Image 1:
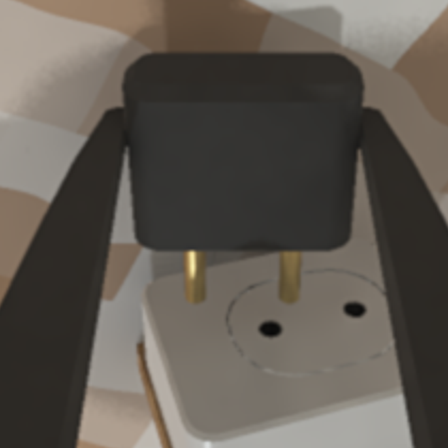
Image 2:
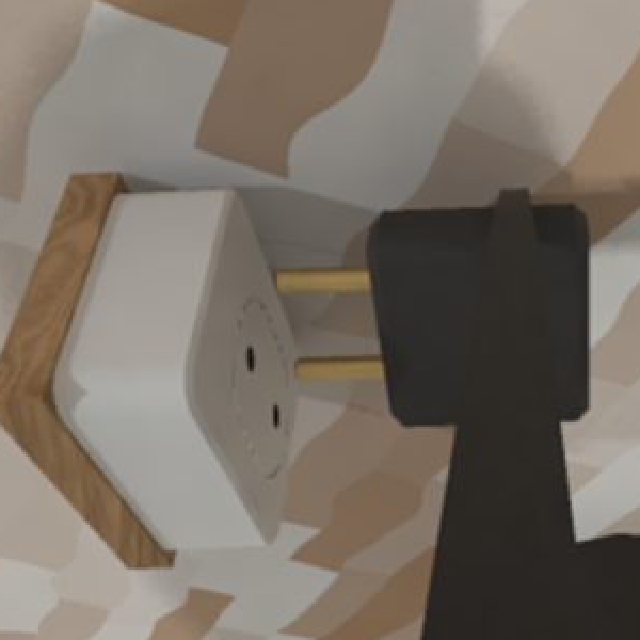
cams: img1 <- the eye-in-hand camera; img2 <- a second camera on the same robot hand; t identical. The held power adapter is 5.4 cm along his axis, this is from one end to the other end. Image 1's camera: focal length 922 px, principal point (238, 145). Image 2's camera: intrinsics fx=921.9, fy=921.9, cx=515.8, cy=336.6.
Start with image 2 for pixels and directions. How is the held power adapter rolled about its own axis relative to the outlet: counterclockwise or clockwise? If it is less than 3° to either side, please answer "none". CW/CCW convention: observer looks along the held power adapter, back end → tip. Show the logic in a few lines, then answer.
Across its tip, its midline runs from (275, 271) to (298, 378)
Matched to the outlet, that would run from (271, 284) to (301, 365)
So it's rolled about 18° clockwise
Final answer: clockwise
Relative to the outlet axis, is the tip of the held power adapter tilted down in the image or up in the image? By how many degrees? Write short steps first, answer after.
Tip at (287, 327)
50 mm back along its center line: (566, 317)
If it were straight, that would be at (565, 313)
The difference has a component of 4.0 px down in the image
At about 5.6 px/mm, that's 4.0 / 5.6 = 0.7 mm
Its back end leans asin(0.7 / 50) = 1° that way, so its tip points up in the image
Final answer: 1° up
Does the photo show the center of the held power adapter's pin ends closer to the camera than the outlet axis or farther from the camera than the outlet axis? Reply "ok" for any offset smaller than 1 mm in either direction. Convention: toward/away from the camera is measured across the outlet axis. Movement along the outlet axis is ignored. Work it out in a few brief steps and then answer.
Image 2: tip at (287, 327), outlet at (263, 388)
Image 1: tip at (242, 298), outlet at (313, 319)
Let g be the gap along the axis, d the offset away from image 2's camera, and s the offset downward in image 2
s ≈ -11.2 mm
In image 2 it looks 4.5 mm out along the axis: 0.96 g + 0.28 d + 0.01 s = 4.5
In image 1 it looks -14.6 mm across the axis (right is positive): 0.48 d + 0.87 s = -14.6
Solving: g = 7.8 mm, d = -10.1 mm
Final answer: closer
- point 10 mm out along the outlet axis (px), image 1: (315, 283)
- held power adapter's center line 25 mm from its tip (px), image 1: (242, 201)
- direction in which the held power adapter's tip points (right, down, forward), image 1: [0.00, 0.82, 0.57]
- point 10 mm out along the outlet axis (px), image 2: (316, 386)
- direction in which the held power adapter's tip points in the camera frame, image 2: [-1.00, 0.04, 0.02]
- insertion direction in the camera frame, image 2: [-1.00, 0.05, 0.01]
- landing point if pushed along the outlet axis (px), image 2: (245, 329)
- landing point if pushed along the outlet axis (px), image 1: (242, 325)
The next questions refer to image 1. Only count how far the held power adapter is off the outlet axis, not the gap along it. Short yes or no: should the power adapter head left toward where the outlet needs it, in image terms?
No
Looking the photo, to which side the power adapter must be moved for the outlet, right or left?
Right
